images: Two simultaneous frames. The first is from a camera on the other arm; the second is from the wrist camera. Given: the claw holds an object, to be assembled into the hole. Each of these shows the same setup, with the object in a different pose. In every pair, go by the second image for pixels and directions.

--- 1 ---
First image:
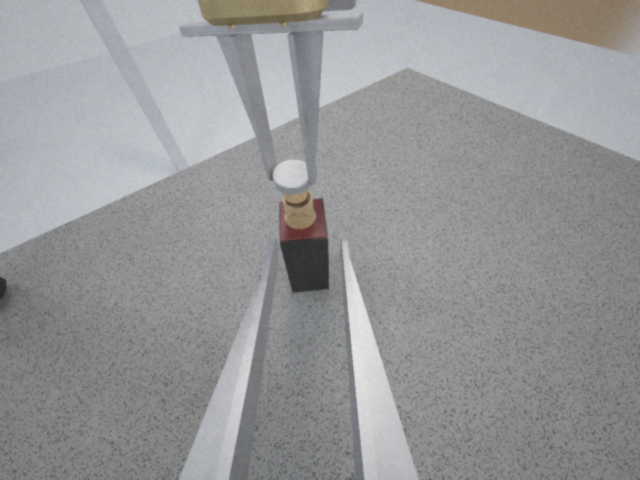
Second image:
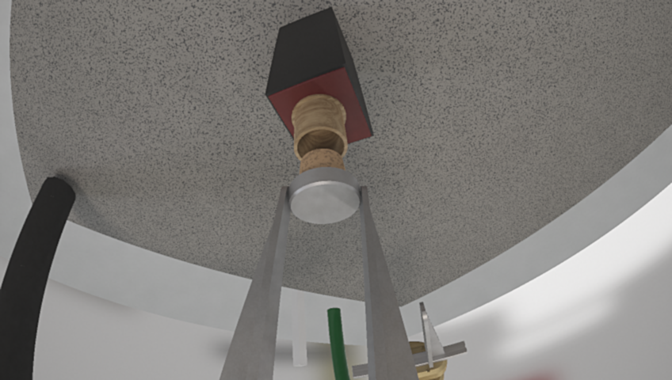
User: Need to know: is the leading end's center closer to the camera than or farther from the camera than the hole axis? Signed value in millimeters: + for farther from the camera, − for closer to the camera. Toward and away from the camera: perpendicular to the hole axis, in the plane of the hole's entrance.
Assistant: +3.9
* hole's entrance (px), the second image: (320, 148)
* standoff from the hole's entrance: 9.1 mm

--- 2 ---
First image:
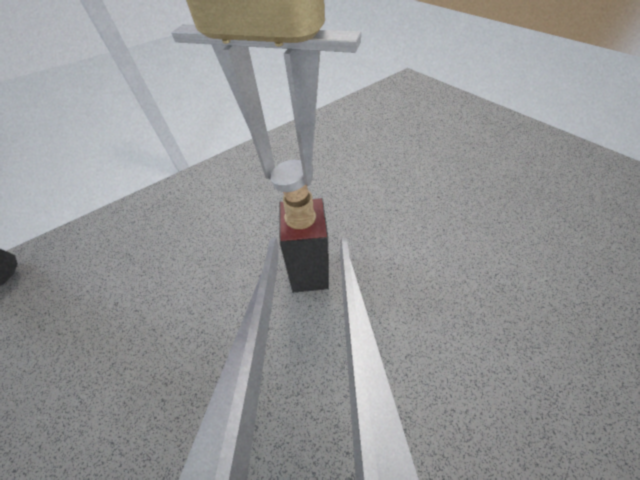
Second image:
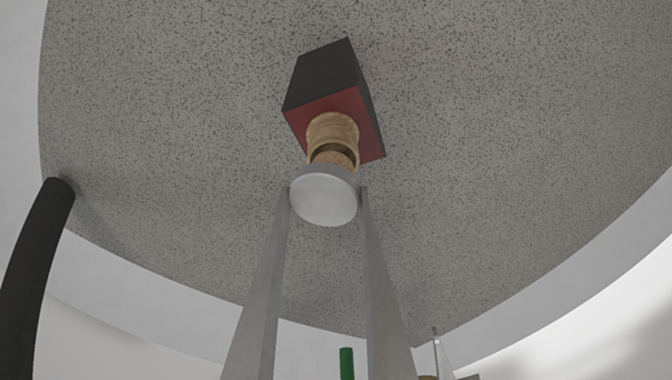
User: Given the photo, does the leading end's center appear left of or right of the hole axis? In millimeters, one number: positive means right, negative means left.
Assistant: -0.1
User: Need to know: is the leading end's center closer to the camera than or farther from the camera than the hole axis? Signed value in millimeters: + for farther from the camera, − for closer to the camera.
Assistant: +0.1
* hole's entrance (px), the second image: (333, 162)
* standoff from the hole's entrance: 6.0 mm

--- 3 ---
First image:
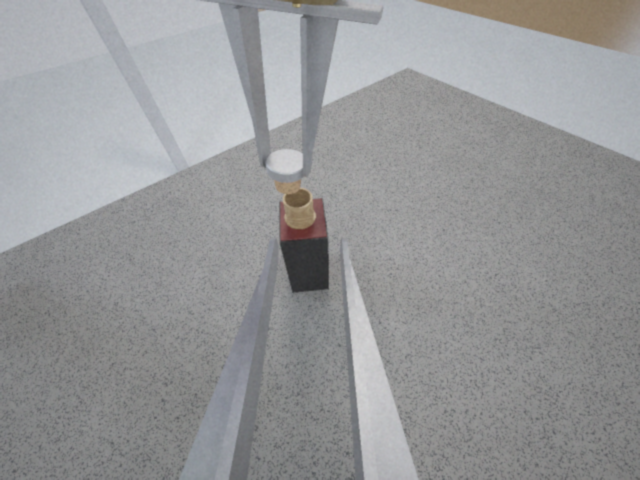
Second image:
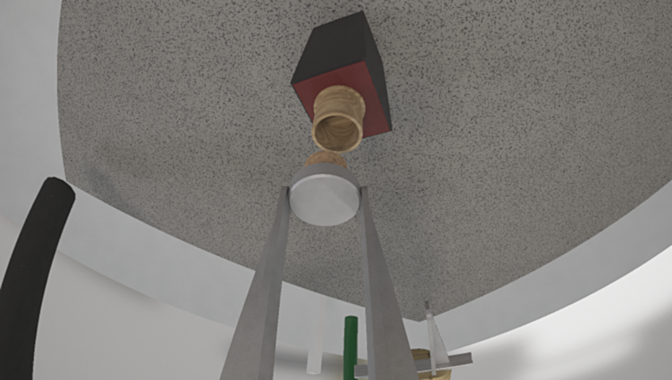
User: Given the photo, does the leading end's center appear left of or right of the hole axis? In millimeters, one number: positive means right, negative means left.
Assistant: -4.2
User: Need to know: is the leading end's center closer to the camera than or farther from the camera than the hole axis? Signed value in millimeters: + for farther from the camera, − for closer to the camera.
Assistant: +7.8
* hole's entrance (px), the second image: (336, 134)
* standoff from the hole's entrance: 22.2 mm

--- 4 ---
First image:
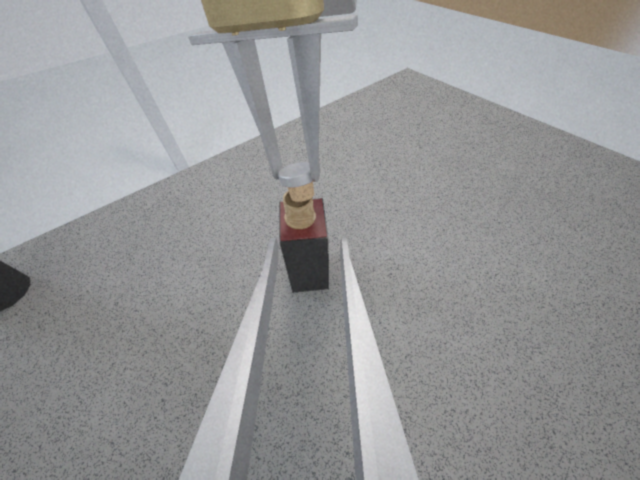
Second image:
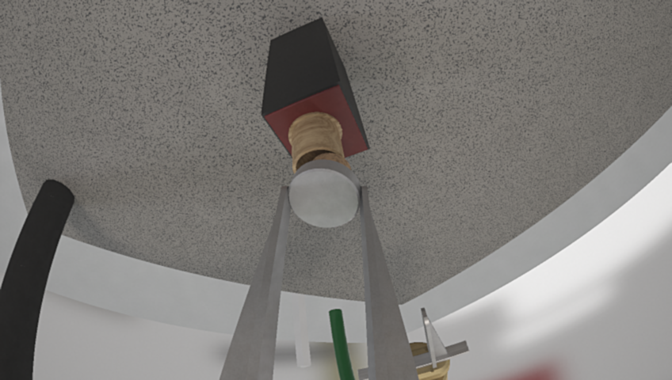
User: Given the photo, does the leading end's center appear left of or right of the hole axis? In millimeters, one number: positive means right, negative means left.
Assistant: +6.1
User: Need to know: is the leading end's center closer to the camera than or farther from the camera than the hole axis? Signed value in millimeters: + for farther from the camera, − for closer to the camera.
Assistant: +0.4
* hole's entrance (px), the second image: (319, 166)
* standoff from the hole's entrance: 4.5 mm
